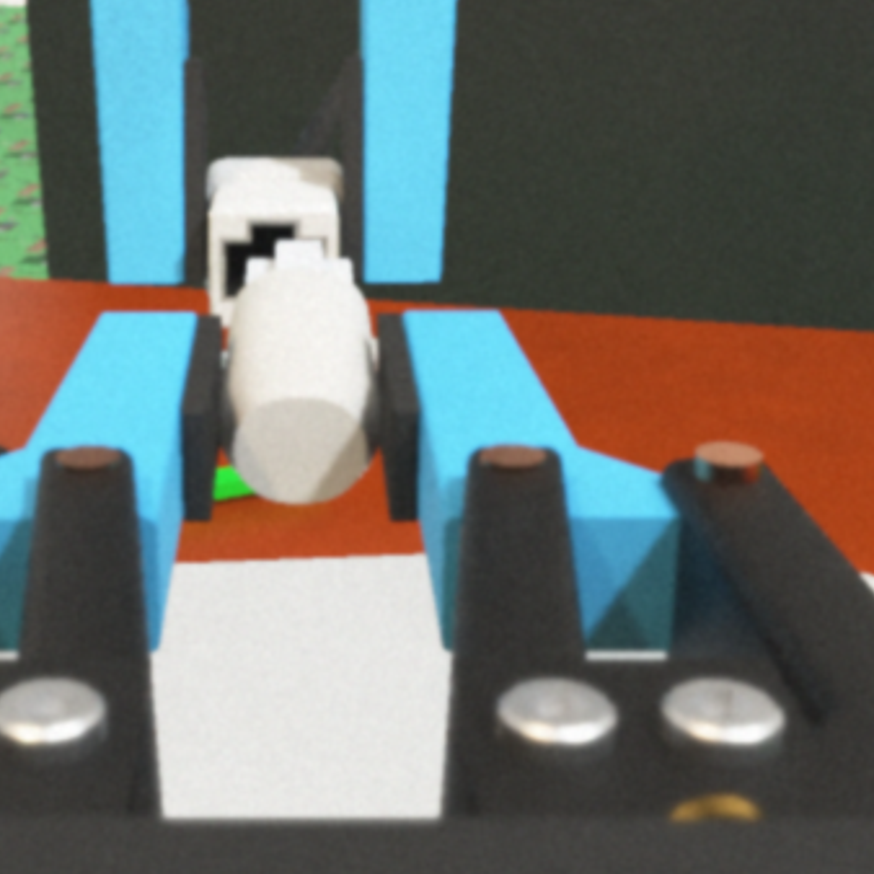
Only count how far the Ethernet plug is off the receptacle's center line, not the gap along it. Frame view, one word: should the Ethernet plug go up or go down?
down

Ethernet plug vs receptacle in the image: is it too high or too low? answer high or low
high

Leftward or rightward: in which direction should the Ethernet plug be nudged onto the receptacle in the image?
Leftward

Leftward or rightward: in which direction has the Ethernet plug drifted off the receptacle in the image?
Rightward
